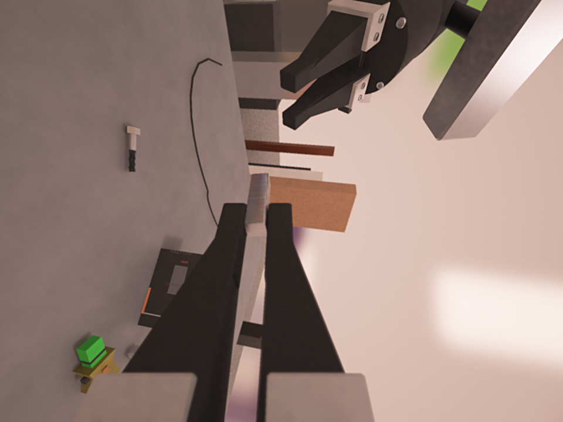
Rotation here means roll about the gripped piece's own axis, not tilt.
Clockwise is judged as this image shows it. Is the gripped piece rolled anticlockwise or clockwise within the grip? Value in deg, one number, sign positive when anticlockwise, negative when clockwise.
4
